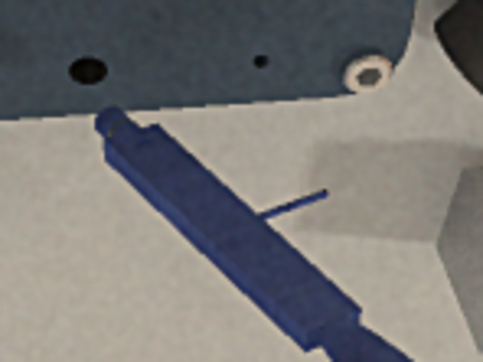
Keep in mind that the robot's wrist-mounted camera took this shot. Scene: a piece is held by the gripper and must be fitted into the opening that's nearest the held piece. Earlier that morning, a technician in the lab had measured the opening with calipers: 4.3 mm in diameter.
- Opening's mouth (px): (88, 71)
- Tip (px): (108, 120)
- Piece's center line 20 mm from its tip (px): (210, 215)
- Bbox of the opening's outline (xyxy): [68, 57, 107, 85]
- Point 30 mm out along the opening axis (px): (133, 275)
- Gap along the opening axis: 8 mm
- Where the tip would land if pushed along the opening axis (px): (97, 68)
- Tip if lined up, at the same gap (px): (99, 123)

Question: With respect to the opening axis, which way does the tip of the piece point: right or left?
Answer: Left

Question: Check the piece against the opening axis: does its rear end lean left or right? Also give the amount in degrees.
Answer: Right, 23°

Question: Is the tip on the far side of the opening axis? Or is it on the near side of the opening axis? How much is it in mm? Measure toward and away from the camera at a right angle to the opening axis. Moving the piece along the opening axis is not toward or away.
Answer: 0 mm

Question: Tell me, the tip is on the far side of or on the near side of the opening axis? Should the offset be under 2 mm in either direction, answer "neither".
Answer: neither

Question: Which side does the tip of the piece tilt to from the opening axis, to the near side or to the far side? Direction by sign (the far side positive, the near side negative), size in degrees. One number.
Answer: 10

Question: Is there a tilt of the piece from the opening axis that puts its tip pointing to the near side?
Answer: No
